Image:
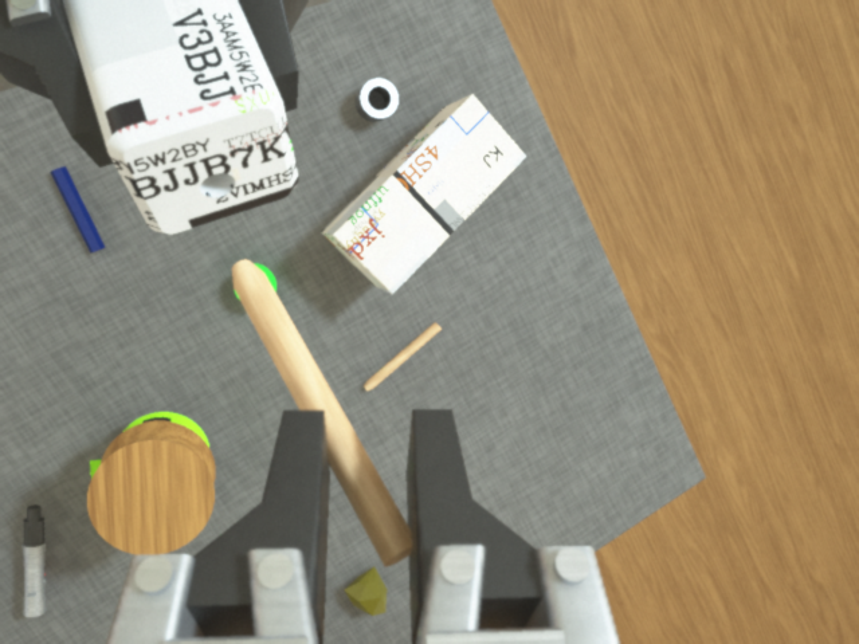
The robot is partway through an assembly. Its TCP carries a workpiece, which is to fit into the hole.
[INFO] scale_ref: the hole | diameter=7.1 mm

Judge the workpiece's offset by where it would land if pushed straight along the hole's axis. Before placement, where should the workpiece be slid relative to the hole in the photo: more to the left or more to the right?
It should be slid more to the right.
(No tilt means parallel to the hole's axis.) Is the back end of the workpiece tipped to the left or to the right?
right
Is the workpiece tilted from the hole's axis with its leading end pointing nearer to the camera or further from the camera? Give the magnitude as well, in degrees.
Further, 2°
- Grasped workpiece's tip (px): [241, 266]
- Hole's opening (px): [218, 185]
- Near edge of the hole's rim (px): [213, 174]
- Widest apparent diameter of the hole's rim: 36 px
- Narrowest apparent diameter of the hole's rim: 23 px
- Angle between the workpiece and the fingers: 29°
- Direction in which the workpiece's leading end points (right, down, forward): [-0.51, -0.76, 0.40]
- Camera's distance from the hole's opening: 15.8 cm
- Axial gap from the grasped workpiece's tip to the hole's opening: 20.5 mm
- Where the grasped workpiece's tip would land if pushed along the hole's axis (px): [211, 184]
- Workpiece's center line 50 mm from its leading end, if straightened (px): [333, 516]
